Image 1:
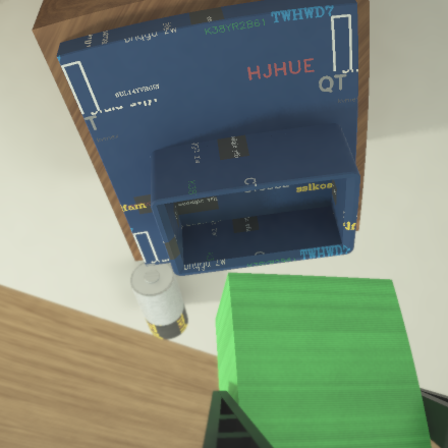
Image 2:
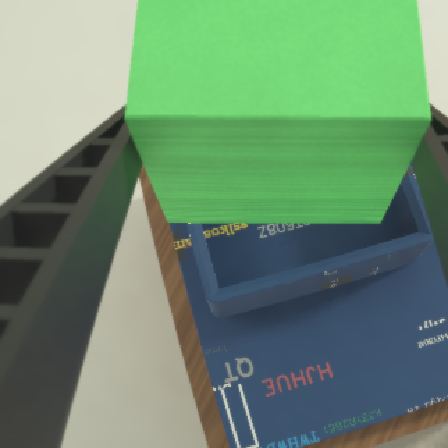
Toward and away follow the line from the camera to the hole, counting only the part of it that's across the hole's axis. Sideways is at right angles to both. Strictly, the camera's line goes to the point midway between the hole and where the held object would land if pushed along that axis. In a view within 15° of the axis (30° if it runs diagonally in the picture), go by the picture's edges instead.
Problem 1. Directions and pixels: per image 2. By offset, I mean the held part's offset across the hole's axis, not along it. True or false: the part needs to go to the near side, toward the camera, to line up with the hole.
False
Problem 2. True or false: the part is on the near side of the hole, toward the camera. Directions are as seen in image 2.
True
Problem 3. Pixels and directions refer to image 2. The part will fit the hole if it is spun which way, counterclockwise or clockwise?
counterclockwise
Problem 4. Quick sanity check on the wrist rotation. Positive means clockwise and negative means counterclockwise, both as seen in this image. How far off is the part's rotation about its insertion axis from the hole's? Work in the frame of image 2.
16°
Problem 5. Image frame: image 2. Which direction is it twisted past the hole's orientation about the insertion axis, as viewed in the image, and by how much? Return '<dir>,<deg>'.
clockwise,16
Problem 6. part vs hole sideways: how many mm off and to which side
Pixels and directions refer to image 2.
7.9 mm, left
